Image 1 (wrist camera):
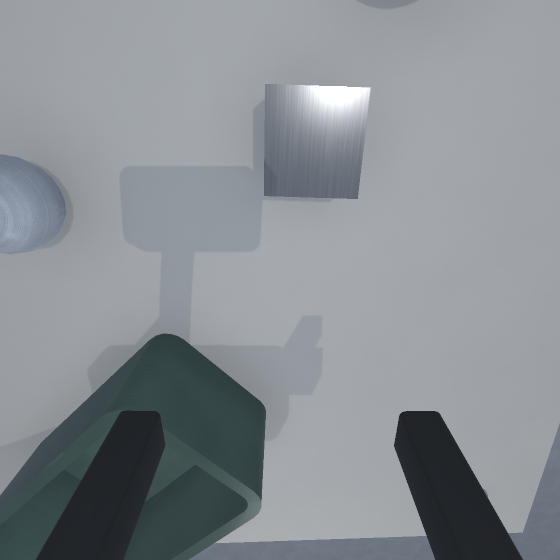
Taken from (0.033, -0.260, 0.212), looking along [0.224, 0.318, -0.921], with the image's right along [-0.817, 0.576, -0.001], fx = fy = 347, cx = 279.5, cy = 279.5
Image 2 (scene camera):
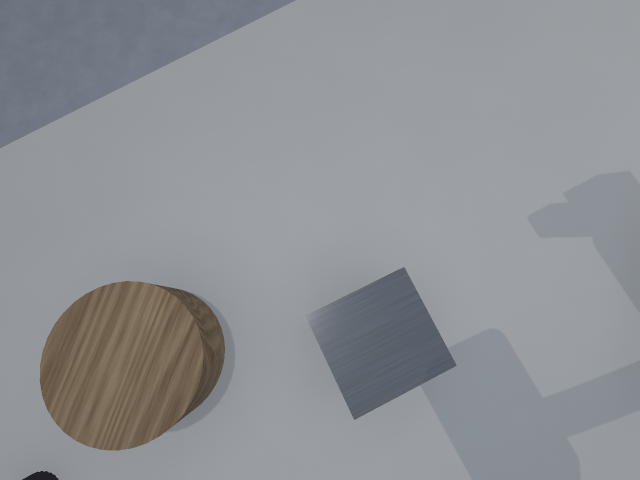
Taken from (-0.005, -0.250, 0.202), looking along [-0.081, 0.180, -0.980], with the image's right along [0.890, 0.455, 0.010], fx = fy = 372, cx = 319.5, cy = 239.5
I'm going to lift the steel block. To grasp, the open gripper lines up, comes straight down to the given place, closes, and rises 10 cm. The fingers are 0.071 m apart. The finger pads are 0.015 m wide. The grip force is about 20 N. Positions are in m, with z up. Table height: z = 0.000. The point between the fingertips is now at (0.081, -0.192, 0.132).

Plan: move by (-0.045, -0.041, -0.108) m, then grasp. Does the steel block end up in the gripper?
Yes.
